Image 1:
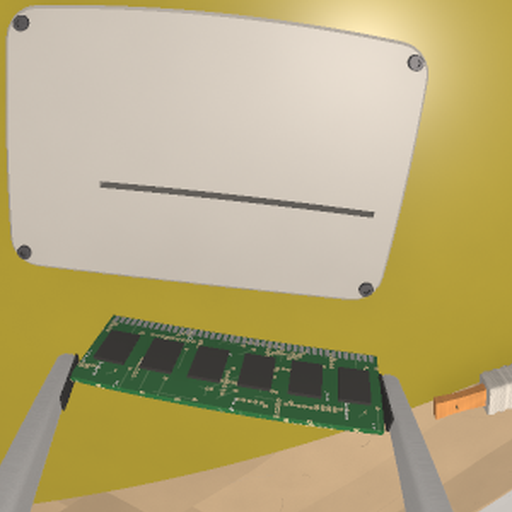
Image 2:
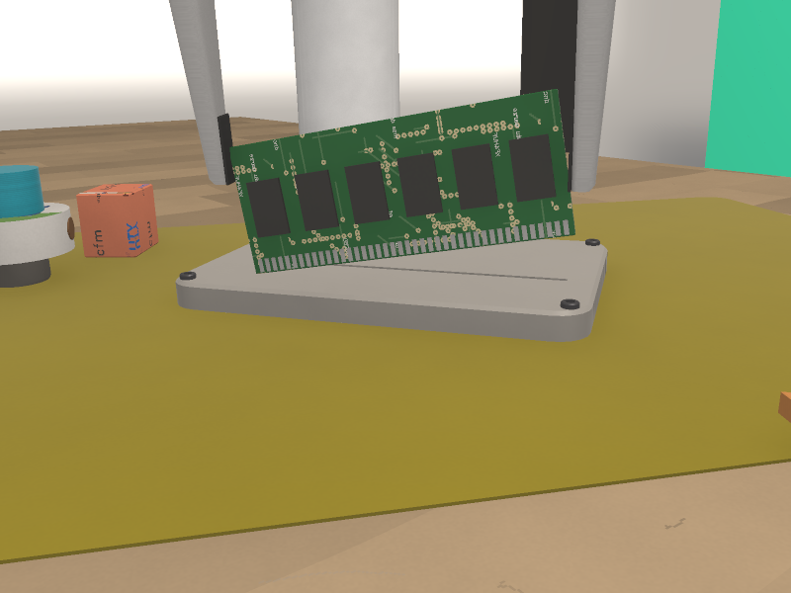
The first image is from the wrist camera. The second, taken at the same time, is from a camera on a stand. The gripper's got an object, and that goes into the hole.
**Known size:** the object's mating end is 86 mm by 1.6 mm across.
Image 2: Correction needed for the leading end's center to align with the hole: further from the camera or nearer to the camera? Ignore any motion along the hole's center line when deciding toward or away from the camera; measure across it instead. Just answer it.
further

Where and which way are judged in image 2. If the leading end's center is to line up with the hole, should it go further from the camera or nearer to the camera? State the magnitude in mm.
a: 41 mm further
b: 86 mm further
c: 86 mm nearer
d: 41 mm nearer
a

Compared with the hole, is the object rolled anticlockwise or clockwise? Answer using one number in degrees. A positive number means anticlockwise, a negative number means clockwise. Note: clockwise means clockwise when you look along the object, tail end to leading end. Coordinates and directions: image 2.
3

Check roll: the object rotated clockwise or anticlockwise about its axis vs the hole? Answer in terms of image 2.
anticlockwise

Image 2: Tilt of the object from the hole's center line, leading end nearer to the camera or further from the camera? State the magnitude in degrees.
3° nearer

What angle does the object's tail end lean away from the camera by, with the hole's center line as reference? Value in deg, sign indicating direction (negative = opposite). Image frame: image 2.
3

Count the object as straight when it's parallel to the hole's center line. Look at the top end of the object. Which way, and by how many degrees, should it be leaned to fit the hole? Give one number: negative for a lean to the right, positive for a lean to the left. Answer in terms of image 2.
-9°

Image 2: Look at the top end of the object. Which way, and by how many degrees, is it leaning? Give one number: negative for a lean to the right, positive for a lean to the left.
+9°

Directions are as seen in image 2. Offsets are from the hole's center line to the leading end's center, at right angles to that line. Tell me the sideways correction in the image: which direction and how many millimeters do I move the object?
Right, 6 mm

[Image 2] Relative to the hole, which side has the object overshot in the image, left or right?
Left
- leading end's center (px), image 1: x=241, y=338
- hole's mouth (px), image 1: x=238, y=198
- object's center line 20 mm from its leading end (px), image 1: x=231, y=376
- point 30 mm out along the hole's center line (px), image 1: x=240, y=237
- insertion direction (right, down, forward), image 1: [0.06, -0.44, 0.90]
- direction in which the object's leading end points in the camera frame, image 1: [0.22, -0.40, 0.89]
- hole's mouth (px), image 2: x=427, y=270
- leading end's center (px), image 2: x=406, y=255
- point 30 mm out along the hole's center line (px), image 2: x=426, y=175
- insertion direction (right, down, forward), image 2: [0.02, 0.96, 0.29]
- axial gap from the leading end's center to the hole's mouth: 15 mm
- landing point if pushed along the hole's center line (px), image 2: x=407, y=310
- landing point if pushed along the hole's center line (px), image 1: x=241, y=313

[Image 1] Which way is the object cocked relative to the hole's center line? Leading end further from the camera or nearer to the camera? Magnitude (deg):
2° further

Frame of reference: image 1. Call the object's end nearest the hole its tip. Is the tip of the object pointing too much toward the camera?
No
